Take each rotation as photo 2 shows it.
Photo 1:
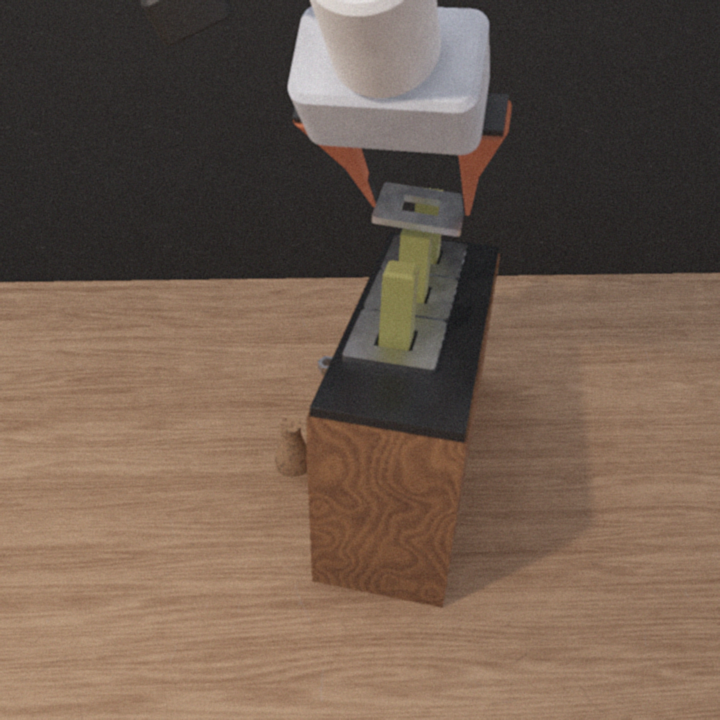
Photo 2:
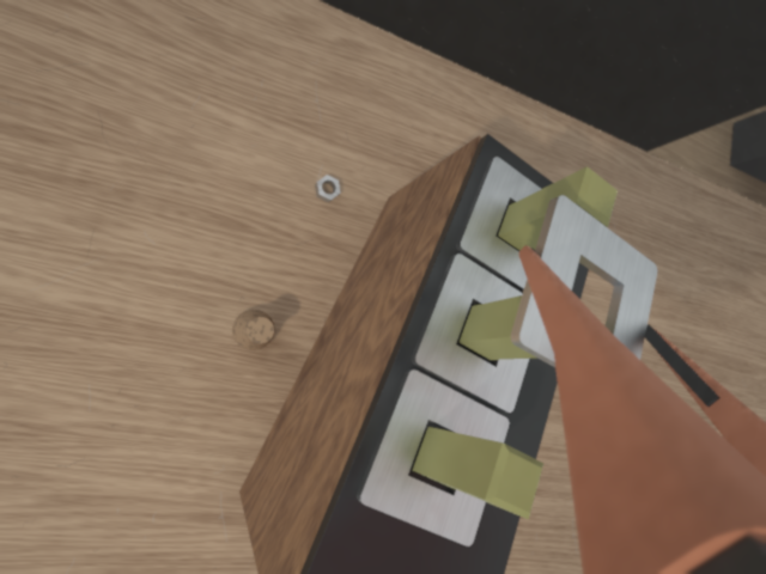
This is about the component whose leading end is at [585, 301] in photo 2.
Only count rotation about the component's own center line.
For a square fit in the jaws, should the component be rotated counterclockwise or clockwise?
clockwise
